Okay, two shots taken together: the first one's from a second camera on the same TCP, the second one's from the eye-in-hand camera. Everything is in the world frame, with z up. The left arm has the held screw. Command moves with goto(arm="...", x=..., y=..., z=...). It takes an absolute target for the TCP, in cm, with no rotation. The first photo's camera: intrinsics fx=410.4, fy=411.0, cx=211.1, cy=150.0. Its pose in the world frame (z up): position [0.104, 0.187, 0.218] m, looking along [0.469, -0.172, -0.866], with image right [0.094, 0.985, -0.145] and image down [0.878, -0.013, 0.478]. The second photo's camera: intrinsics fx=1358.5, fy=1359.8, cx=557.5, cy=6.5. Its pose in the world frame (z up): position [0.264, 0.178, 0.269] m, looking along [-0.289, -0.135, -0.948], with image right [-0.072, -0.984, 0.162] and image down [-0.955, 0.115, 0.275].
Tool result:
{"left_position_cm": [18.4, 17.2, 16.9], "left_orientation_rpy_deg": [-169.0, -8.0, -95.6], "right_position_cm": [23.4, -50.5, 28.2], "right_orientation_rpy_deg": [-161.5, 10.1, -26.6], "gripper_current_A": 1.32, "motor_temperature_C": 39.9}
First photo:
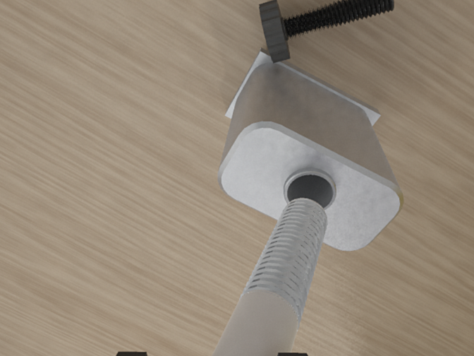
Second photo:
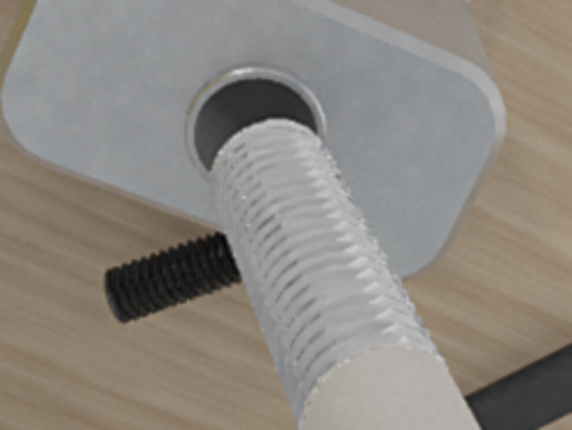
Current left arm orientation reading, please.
[-169.0, -8.0, -95.6]

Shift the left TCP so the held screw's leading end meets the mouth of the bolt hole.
goto(arm="left", x=18.4, y=17.4, z=15.5)
